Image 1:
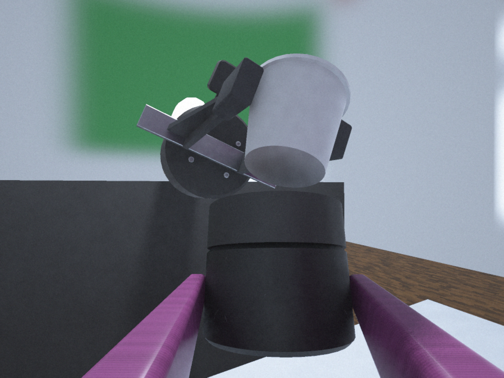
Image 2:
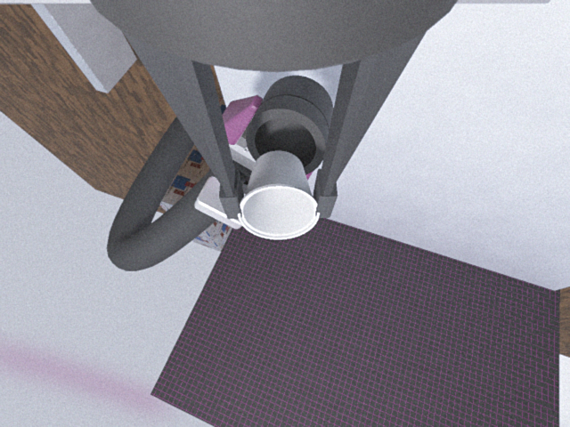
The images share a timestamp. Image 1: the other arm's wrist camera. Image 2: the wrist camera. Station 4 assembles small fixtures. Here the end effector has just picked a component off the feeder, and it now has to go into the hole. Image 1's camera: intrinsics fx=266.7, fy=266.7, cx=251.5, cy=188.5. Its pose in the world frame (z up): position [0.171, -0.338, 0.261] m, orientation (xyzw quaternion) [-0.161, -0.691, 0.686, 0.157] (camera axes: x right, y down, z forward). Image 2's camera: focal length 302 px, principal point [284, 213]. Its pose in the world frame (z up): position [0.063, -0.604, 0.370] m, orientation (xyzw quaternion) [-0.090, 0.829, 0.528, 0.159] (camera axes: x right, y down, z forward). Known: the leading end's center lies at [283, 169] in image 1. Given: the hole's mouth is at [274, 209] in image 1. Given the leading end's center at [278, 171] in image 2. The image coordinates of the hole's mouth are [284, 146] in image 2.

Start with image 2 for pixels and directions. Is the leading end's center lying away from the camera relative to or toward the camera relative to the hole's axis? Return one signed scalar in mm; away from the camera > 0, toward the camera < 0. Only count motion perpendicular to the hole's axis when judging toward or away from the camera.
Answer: 9.4
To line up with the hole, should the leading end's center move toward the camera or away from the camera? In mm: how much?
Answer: 9.4 mm toward
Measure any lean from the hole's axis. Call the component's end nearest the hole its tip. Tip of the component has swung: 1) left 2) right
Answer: 1
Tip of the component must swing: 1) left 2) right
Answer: 2
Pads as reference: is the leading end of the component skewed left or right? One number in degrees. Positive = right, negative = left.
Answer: 0
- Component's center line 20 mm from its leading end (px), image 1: [291, 130]
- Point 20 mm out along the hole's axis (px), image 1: [273, 166]
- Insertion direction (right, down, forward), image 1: [0.00, 0.95, -0.30]
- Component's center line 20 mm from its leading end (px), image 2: [278, 192]
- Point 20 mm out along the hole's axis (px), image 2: [278, 164]
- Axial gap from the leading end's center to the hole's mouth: 15.2 mm
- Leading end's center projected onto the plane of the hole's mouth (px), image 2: [283, 157]
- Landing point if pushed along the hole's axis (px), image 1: [285, 204]
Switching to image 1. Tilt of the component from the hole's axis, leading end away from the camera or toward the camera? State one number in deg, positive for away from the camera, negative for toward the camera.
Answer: -8
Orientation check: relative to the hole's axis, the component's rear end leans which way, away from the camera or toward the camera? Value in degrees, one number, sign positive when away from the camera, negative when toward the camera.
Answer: 8
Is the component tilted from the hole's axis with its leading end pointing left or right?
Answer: Left
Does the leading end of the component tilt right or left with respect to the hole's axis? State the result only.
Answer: Left
